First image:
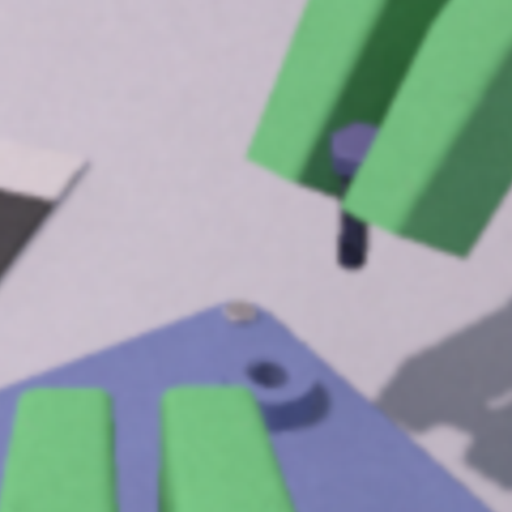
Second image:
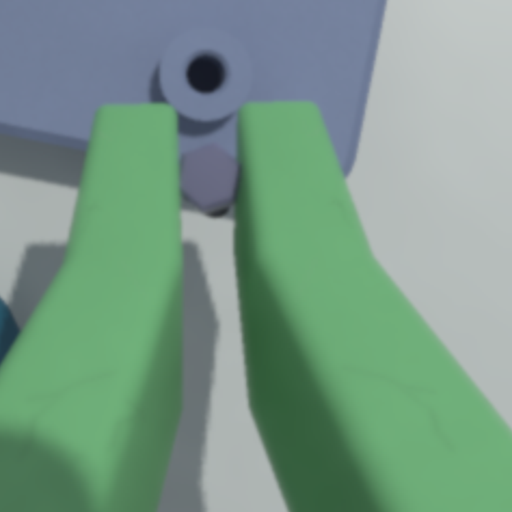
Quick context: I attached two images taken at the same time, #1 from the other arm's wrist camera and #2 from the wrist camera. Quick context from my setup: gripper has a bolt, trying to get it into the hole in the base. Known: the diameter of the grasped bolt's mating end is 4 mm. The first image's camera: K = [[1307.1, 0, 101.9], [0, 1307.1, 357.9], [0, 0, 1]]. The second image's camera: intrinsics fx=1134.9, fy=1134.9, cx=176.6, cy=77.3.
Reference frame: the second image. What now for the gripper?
Tilt the bolt's tail end 4.6 degrees to the right and 11.6 degrees toward the bottom of the picture, pivoting on its tip. Shift the bolt 0.7 mm to the left and 15.5 mm toward the top of the picture. Then slide it straight in.
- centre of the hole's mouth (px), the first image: (269, 371)
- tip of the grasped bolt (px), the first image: (351, 261)
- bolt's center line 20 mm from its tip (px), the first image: (359, 147)
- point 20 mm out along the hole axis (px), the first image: (282, 244)
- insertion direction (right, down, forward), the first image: [0.01, 0.76, 0.65]
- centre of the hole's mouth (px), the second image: (205, 74)
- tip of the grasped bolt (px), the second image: (215, 202)
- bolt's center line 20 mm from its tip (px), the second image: (208, 177)
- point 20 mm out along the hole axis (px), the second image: (213, 67)
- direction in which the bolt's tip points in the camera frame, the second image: [0.06, 0.23, 0.97]
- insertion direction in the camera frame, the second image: [-0.02, 0.03, 1.00]
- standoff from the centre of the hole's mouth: 9.6 mm
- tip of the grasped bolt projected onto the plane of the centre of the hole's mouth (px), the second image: (211, 196)
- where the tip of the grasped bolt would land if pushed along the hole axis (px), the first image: (343, 318)
